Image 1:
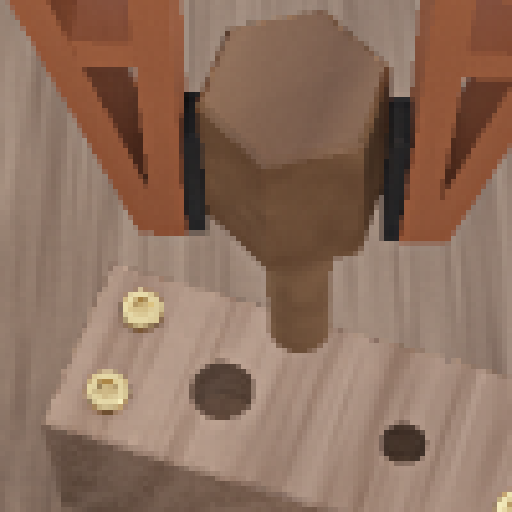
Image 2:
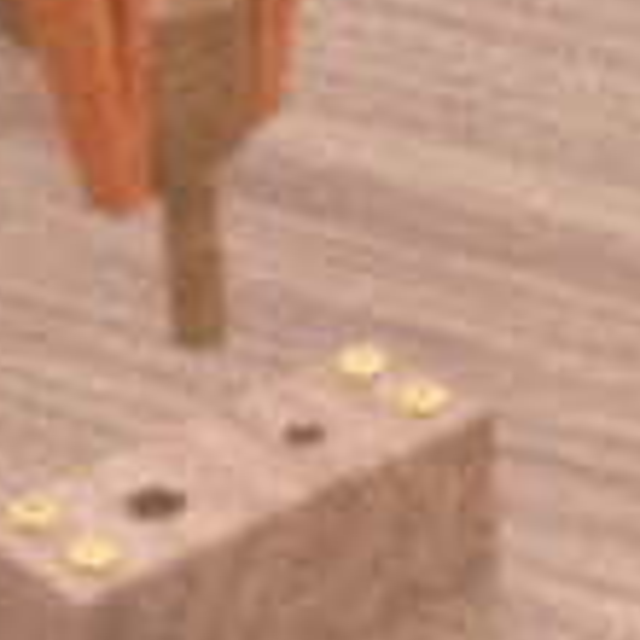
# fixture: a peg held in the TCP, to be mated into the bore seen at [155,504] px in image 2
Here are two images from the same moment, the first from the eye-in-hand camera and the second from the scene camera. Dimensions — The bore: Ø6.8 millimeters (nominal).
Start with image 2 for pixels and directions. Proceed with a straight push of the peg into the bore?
No. Tilt the peg's tail end 2.7 degrees to the far side, pivoting on its lower end. Shift the peg 6 mm left and 5 mm to the near side. Then slide it straight in.
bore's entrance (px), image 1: (222, 390)
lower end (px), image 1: (300, 326)
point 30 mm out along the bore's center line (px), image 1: (216, 238)
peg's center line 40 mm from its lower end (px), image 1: (294, 85)
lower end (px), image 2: (199, 336)
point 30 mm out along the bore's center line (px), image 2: (133, 249)
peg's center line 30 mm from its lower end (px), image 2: (181, 75)
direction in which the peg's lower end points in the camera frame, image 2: [0.07, 0.78, 0.62]
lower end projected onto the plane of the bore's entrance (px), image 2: (209, 472)
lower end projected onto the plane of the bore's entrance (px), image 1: (296, 402)
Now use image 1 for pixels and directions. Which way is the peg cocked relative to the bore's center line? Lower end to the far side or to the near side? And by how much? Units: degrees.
far side, 2.0 degrees
